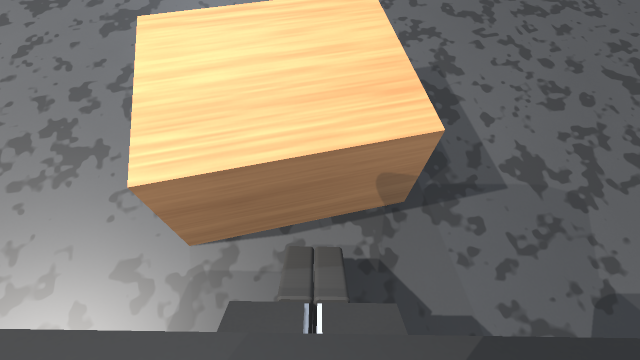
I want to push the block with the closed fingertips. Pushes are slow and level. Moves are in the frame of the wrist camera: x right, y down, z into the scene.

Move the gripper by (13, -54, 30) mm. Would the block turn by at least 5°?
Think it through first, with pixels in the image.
The push goes from (313, 275) to (348, 118).
In the image, it goes mostly up.
The center of mass is at (281, 116). Projected to the push's height, it's at (284, 136).
The push's line passes right of the center of mass.
Pushing up, right of the center of mass, turns it counterclockwise.
Answer: Yes.
